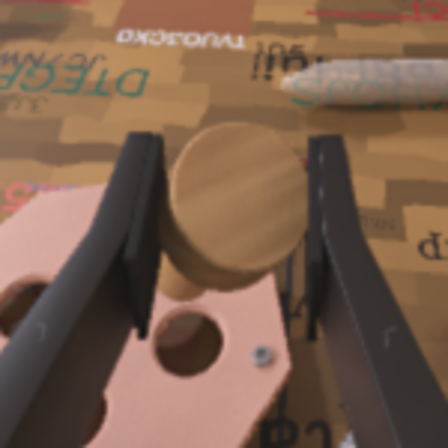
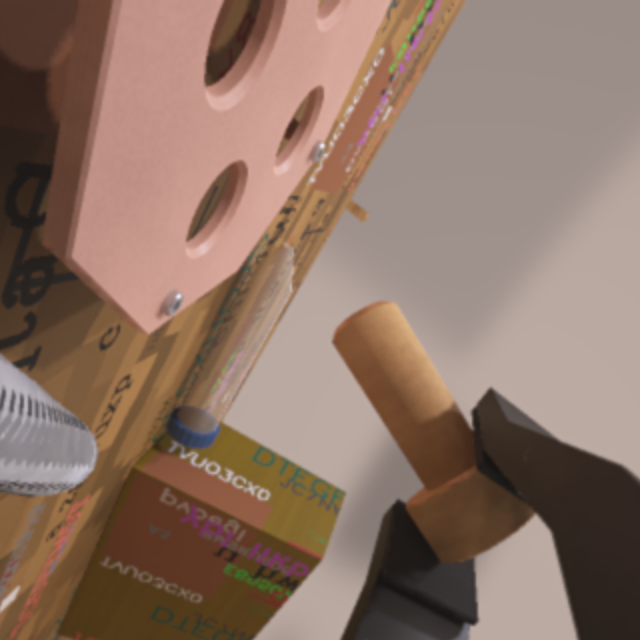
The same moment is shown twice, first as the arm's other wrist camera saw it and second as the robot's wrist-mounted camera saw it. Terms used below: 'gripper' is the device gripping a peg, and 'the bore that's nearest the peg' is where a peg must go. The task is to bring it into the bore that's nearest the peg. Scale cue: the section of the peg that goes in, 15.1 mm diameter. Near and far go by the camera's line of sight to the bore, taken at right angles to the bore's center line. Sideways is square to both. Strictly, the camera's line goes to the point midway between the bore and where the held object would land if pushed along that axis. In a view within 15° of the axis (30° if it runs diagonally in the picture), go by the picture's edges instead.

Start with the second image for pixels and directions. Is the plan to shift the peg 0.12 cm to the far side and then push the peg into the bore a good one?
Not yet. Swing the peg's tail end 23° toward the top of the picture and 16° to the far side, pivoting on its leading end. Then make that move, and push it straight in.
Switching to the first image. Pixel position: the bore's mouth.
(189, 339)
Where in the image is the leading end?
(183, 267)
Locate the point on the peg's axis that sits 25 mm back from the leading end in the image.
(209, 235)
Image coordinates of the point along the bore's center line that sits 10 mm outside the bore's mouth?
(187, 315)
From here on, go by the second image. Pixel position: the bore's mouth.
(217, 211)
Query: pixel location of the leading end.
(361, 318)
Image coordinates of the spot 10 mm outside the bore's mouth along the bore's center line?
(270, 250)
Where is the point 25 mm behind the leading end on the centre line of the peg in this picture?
(427, 425)
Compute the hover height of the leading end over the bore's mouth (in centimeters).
2.97
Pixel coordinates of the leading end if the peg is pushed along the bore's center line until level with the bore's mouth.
(215, 211)
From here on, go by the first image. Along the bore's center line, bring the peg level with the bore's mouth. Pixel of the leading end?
(189, 344)
